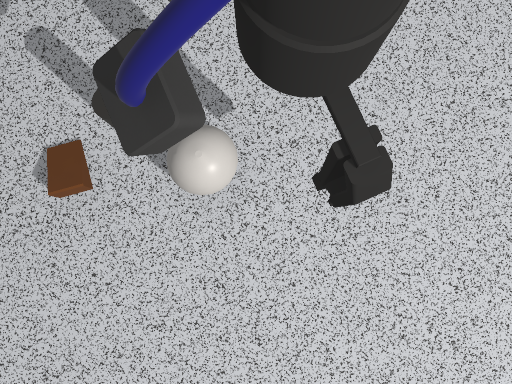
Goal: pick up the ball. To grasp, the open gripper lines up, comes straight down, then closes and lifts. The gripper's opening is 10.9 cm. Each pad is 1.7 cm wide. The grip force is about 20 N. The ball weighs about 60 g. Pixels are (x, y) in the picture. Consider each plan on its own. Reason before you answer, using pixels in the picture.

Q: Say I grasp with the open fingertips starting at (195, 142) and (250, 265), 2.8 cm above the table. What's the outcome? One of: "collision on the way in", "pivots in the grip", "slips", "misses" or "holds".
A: Way in: a finger hits the ball at (193, 135).
Answer: collision on the way in

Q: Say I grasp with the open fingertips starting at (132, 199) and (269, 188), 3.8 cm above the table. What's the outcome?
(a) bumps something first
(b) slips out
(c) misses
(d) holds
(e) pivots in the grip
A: Way in: clear.
The fingers overlap it by 1.2 cm from their tips.
They meet a corner or a slope.
That's too steep for friction to hold.
Answer: b

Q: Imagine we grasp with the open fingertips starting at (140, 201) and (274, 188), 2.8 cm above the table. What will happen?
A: Way in: clear.
The fingers overlap it by 2.1 cm from their tips.
They only catch its edge, so the first finger pushes it aside.
Answer: A finger catches its edge, and pushes it aside.

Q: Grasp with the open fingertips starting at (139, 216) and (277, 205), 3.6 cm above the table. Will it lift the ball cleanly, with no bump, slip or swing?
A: Way in: clear.
Between the pads: nothing. They close 0.6 cm to the side of it.
Answer: No
